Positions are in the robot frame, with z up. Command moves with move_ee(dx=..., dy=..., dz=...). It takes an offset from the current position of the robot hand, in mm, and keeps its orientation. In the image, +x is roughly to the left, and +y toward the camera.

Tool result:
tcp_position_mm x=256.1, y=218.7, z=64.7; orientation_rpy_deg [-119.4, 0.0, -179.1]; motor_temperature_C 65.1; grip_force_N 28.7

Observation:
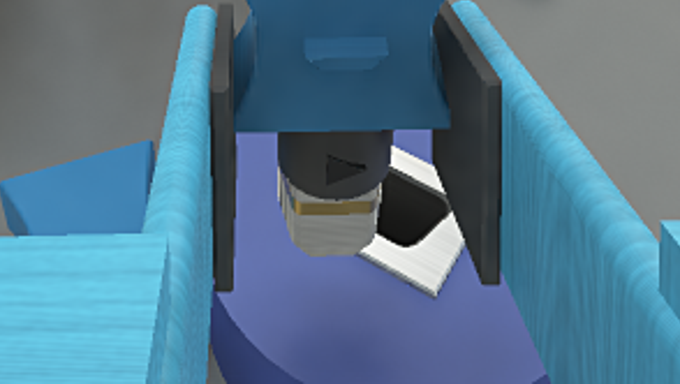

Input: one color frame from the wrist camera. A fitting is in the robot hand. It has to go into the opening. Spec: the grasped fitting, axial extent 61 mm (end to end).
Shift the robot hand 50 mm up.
move_ee(dx=0.0, dy=0.0, dz=50.0)
